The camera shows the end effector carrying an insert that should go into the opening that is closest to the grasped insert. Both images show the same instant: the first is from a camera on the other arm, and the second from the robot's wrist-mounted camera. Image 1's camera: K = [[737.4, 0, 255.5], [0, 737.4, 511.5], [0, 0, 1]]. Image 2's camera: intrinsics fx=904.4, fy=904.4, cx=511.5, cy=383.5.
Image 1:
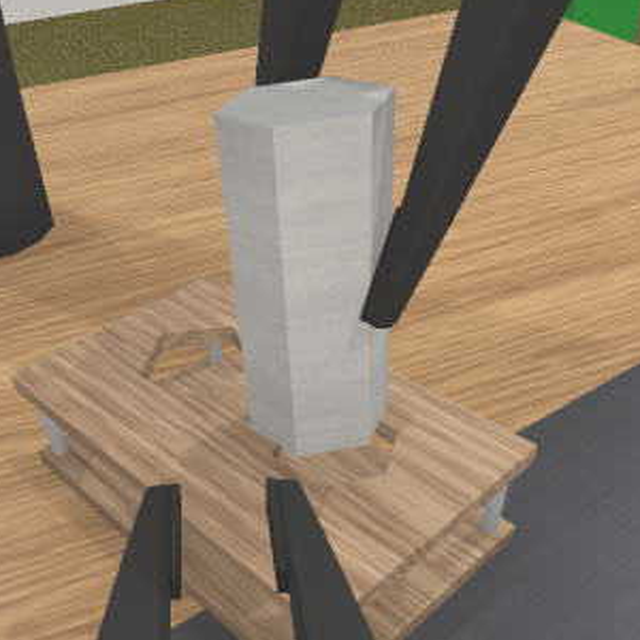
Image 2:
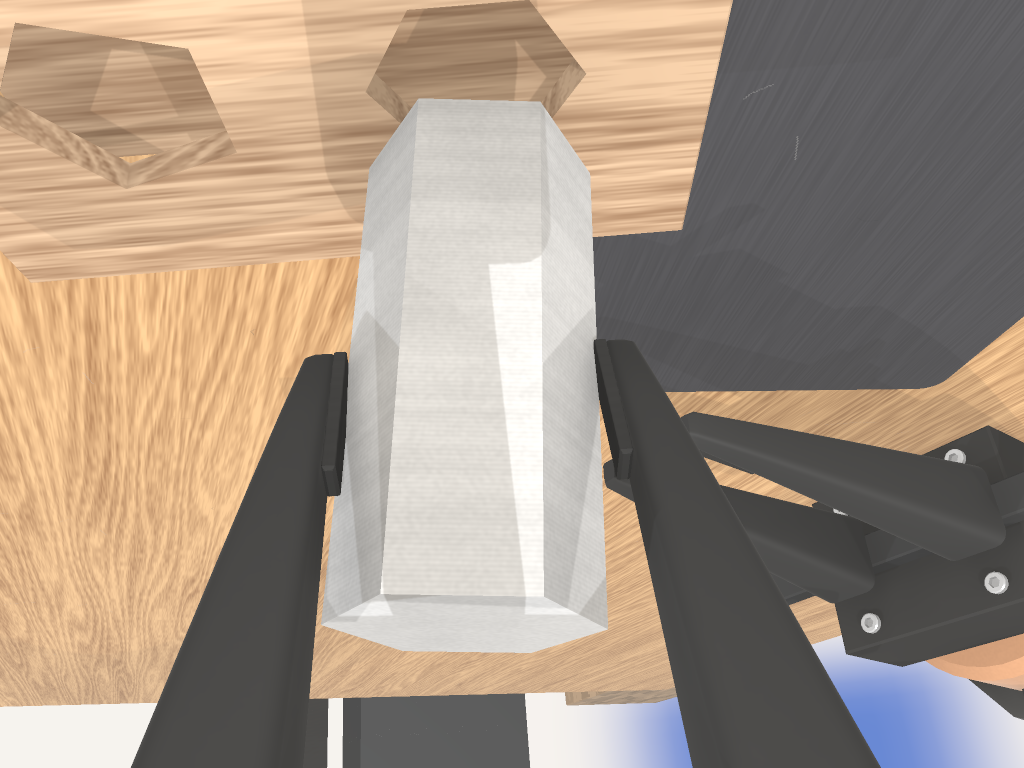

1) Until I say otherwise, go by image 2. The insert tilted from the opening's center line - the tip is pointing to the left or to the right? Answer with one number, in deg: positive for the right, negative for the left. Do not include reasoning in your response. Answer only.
5

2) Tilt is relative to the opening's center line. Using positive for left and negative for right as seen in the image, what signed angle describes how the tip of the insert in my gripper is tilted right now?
-5°

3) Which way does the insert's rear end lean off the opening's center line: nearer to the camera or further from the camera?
Nearer

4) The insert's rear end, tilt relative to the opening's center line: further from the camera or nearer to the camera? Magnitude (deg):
Nearer, 2°

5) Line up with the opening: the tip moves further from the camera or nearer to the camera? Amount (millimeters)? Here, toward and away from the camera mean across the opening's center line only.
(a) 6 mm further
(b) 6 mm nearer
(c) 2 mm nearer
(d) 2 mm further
b

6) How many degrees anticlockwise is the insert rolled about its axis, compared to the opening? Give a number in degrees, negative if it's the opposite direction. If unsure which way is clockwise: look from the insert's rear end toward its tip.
-4

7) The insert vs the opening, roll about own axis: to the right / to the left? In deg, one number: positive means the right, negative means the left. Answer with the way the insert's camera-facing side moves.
4

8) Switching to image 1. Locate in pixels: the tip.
(319, 414)

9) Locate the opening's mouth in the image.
(335, 443)

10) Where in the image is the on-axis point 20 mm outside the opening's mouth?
(336, 384)

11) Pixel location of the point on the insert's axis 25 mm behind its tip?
(315, 327)

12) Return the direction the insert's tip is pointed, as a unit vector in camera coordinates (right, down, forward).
[0.09, 0.74, 0.67]

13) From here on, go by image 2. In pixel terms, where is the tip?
(480, 170)

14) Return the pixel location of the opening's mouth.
(475, 82)

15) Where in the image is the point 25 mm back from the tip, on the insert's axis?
(475, 300)

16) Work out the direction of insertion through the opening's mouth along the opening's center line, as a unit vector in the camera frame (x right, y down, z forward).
[-0.07, -0.90, 0.44]

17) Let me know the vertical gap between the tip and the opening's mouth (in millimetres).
13 mm

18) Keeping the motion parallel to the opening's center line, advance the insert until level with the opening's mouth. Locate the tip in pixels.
(475, 108)

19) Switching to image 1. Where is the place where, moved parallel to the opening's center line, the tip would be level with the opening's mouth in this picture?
(319, 452)

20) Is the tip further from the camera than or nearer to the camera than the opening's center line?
Nearer

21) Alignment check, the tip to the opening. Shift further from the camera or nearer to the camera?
Further
